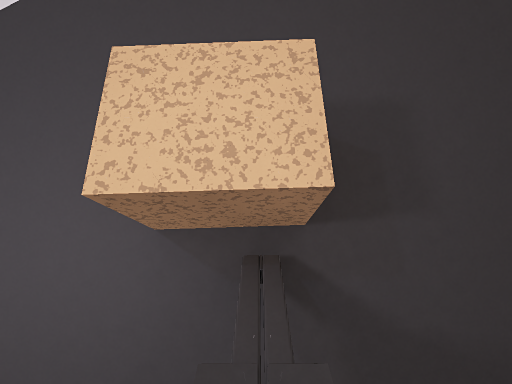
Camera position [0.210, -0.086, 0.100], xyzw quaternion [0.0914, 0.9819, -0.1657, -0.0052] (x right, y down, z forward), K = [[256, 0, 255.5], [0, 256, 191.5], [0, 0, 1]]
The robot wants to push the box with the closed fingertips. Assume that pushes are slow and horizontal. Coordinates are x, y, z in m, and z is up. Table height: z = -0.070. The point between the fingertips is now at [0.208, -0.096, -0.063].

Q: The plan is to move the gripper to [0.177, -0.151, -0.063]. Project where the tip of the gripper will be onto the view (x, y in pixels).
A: [290, 173]

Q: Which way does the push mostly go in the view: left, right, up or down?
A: up

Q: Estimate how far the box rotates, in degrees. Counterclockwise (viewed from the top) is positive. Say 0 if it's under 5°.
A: 31

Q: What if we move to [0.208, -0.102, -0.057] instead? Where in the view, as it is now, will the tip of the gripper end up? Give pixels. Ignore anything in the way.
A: [259, 250]

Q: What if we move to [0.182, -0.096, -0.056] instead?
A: [305, 252]

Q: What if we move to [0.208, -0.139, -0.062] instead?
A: [249, 197]
